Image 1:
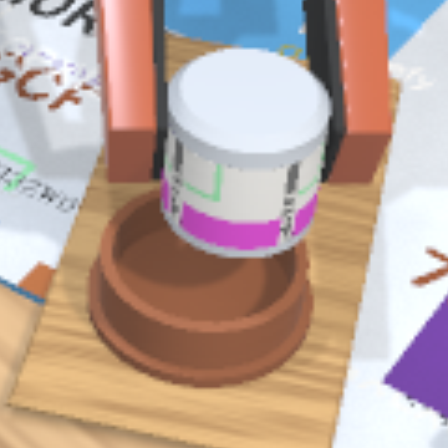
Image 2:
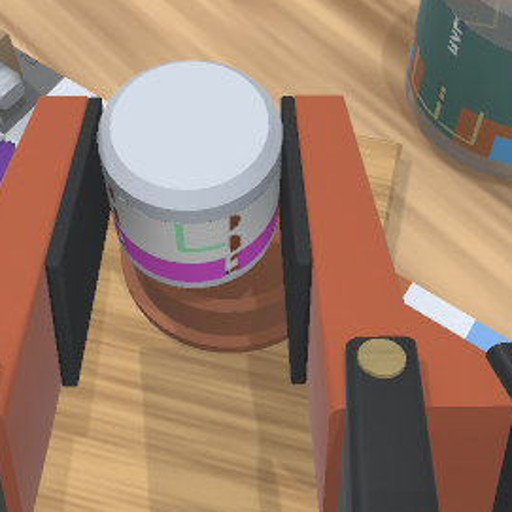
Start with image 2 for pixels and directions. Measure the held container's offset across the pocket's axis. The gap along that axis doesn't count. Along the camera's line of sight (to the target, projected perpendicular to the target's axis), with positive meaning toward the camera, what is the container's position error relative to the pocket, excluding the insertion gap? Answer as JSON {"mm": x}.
{"mm": 4.1}
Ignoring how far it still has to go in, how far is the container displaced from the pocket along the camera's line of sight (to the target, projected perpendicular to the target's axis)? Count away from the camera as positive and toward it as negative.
-4.1 mm
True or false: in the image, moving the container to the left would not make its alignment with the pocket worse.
False
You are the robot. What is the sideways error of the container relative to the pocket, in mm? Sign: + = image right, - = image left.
-5.8 mm
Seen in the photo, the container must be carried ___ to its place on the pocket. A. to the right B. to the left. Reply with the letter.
A
